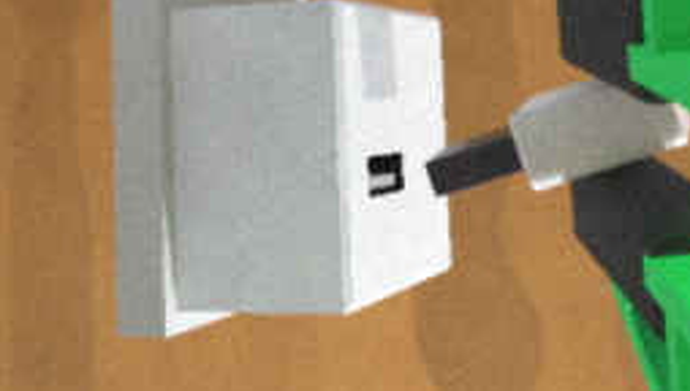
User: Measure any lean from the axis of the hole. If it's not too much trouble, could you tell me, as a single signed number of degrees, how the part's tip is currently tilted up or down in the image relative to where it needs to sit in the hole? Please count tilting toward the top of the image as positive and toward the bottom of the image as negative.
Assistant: -15°

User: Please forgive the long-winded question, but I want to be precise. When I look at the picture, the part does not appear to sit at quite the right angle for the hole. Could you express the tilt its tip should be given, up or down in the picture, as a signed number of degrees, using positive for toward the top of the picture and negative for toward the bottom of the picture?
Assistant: +15°

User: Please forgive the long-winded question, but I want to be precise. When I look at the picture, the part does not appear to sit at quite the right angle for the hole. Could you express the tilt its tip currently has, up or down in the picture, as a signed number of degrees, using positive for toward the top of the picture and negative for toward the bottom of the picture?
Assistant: -15°
